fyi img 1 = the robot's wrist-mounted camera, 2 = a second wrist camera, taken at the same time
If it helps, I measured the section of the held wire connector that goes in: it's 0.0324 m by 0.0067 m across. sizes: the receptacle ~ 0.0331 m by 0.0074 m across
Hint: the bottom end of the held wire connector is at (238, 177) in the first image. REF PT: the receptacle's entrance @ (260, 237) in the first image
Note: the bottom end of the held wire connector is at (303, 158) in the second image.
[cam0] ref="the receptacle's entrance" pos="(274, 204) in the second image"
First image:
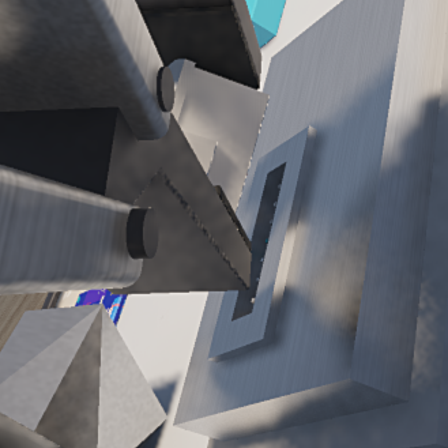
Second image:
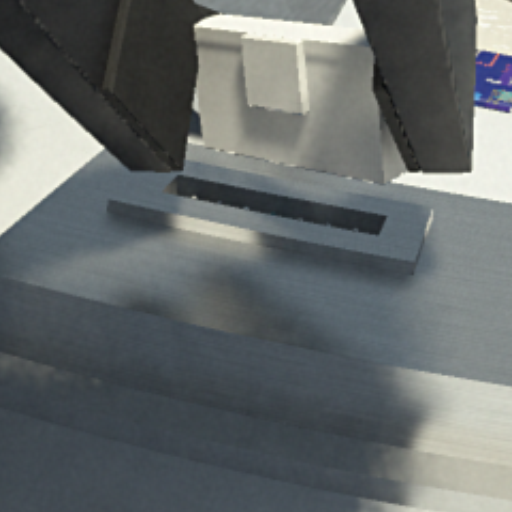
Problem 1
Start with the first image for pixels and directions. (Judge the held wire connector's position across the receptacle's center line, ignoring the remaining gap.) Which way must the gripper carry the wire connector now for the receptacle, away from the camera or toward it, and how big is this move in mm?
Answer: Away from the camera, 4.0 mm.

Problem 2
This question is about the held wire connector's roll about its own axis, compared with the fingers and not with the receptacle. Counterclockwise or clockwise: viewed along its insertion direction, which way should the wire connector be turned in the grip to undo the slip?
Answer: It should be turned counterclockwise in the grip.

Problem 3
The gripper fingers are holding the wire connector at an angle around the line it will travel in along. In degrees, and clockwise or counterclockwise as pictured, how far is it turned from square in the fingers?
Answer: 26 degrees, clockwise

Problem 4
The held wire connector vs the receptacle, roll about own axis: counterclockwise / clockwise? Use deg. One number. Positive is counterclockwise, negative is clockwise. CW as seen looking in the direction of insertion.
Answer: -26

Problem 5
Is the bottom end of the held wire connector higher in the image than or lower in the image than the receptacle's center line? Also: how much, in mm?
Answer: Higher, 8.6 mm

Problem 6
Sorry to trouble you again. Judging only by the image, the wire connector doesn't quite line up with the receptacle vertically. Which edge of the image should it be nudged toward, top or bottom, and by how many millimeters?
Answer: Bottom, 8.6 mm

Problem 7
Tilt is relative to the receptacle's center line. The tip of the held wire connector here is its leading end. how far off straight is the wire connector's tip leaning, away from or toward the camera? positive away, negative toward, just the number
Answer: +6°

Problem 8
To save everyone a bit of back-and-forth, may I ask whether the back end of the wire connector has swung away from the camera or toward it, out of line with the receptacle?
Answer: Toward

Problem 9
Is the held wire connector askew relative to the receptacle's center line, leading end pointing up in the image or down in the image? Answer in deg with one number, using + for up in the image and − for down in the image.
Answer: +9

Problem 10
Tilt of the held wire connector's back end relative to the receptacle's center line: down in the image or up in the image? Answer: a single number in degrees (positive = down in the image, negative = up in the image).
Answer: +9
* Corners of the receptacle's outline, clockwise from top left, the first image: (267, 173), (286, 161), (251, 313), (231, 321)
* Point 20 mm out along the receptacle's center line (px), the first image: (170, 196)
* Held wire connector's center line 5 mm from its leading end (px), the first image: (215, 170)
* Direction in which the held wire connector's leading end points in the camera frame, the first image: [0.77, 0.29, 0.57]
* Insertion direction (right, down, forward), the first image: [0.76, 0.45, 0.46]
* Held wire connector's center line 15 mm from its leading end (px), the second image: (293, 52)
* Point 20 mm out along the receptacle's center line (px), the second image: (286, 76)
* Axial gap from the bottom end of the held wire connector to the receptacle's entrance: 11.3 mm
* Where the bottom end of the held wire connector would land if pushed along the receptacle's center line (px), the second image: (296, 232)
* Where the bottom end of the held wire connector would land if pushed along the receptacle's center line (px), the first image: (287, 201)
